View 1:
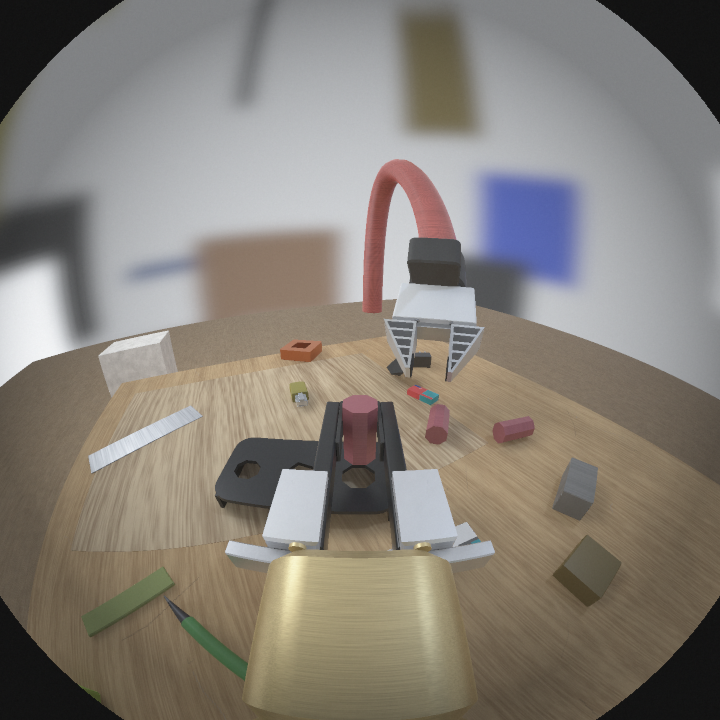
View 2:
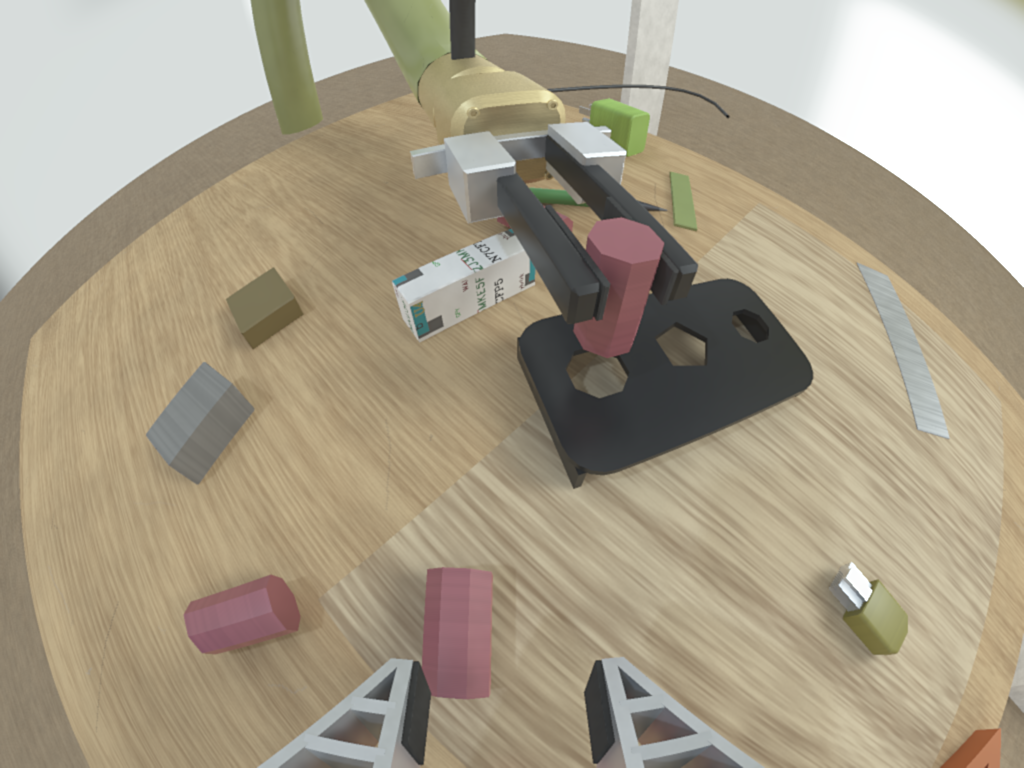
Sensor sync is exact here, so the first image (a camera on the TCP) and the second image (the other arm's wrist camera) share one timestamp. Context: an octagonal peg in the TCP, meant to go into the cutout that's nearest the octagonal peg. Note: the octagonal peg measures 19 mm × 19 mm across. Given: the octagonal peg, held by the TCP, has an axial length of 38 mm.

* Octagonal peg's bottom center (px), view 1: (359, 454)
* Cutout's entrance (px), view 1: (358, 476)
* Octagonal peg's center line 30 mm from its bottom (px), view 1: (360, 414)
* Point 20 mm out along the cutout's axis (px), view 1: (358, 454)
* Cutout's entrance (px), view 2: (597, 370)
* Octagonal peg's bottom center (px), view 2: (604, 333)
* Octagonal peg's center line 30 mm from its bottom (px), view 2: (621, 261)
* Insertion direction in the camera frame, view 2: [0.01, 0.55, 0.83]
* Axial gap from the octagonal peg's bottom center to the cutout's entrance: 20.4 mm
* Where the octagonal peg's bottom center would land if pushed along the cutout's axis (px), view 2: (595, 370)
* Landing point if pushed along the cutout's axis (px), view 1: (359, 476)
